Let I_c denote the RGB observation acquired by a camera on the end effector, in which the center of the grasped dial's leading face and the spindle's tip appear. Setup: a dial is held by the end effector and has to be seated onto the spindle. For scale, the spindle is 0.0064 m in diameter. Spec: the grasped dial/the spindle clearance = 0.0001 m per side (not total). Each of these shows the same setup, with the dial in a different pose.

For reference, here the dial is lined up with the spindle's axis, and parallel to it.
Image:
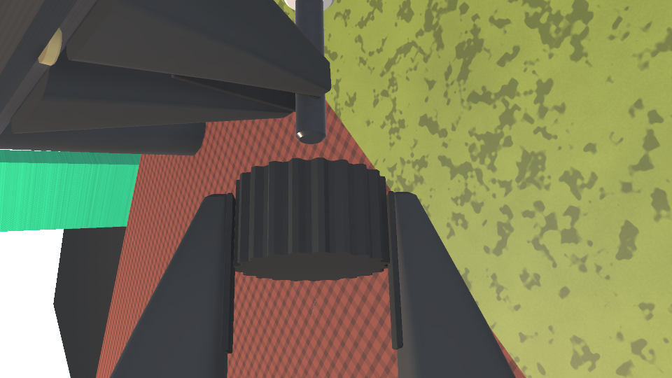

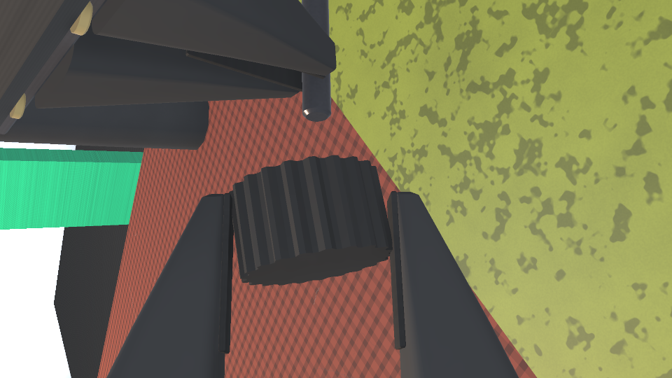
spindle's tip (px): (316, 116)

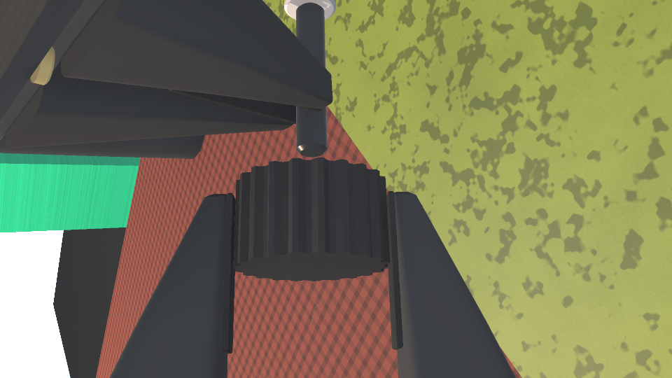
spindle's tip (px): (311, 152)

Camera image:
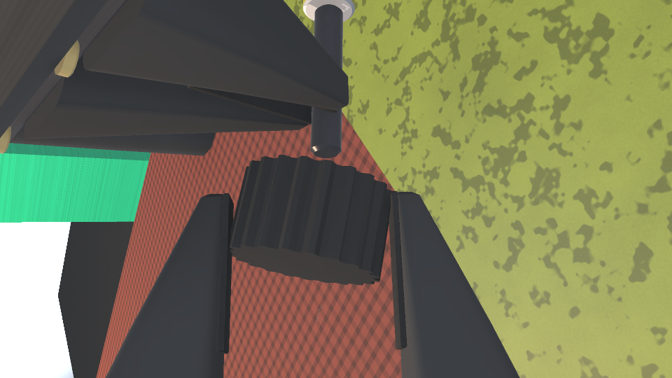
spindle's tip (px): (325, 153)

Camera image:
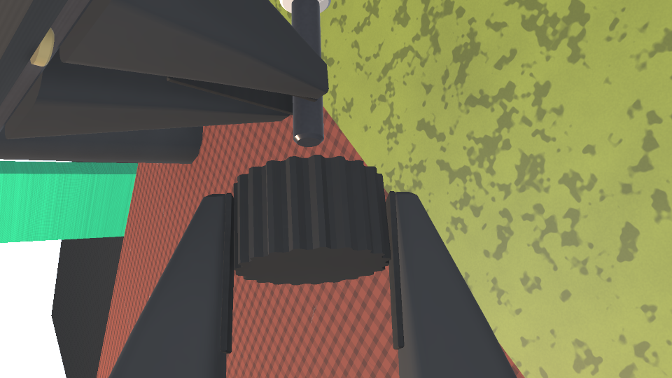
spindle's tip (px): (308, 142)

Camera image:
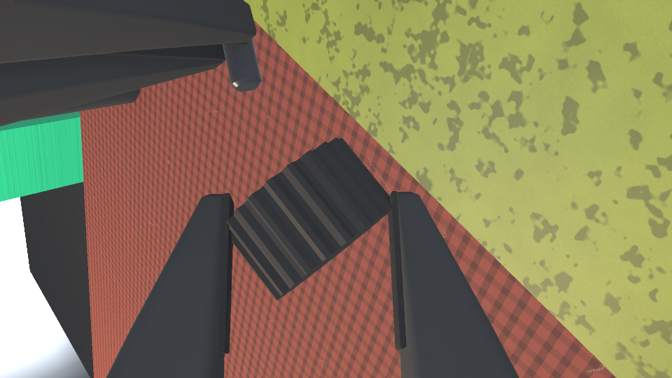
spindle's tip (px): (247, 87)

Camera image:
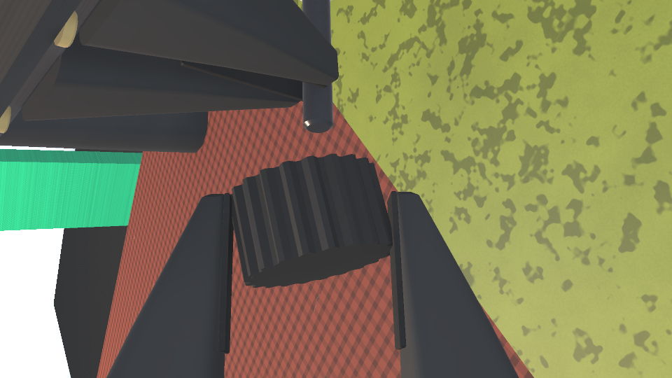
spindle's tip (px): (318, 128)

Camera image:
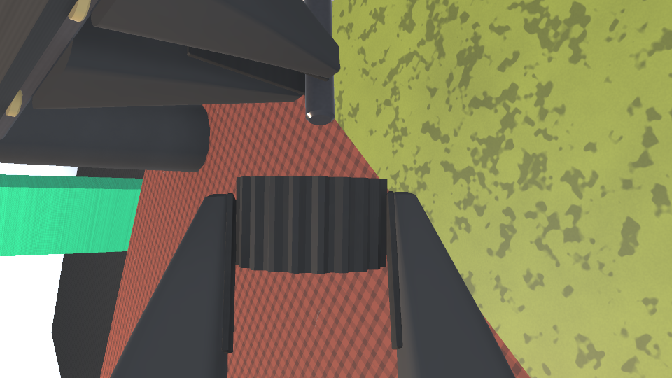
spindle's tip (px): (320, 120)
